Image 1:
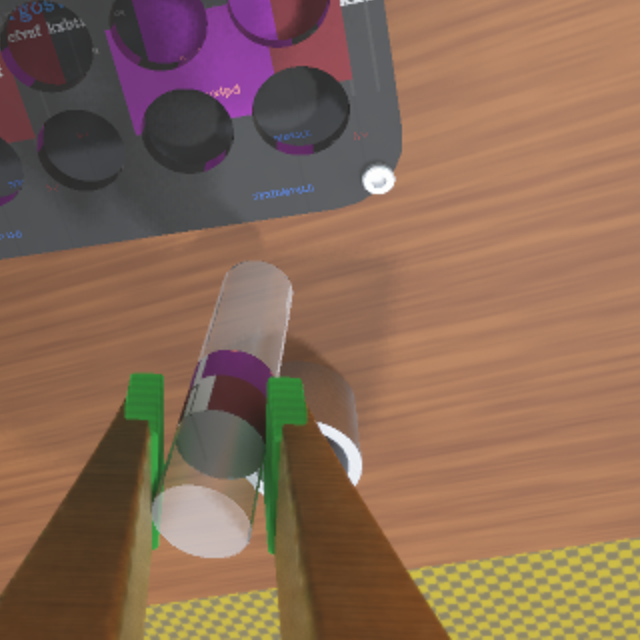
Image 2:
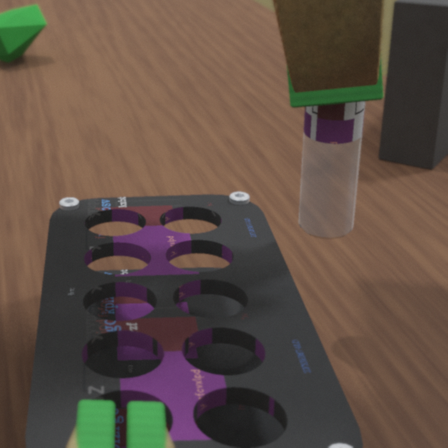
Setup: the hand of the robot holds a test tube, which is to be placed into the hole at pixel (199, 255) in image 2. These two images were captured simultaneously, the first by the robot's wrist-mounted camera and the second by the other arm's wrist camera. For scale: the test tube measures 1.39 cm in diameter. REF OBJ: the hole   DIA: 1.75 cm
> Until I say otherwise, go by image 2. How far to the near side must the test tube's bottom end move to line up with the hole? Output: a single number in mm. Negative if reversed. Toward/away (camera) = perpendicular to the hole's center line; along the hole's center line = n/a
13.4
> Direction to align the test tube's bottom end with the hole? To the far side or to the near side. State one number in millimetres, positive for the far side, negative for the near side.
-13.4
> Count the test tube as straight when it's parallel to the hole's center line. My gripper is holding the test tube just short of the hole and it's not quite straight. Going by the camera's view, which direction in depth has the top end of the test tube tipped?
Toward the camera
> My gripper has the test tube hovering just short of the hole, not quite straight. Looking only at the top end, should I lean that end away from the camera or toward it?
Away from the camera.
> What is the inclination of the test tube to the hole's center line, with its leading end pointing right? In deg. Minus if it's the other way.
1
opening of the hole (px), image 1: [187, 132]
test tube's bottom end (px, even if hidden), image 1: [257, 287]
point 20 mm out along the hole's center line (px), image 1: [172, 182]
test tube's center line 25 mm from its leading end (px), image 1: [237, 372]
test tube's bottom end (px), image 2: [325, 226]
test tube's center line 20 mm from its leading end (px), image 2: [330, 159]
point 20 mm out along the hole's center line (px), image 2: [200, 184]
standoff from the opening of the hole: 3.8 mm
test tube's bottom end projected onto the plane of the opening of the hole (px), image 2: [324, 239]
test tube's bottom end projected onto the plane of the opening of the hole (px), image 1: [258, 276]
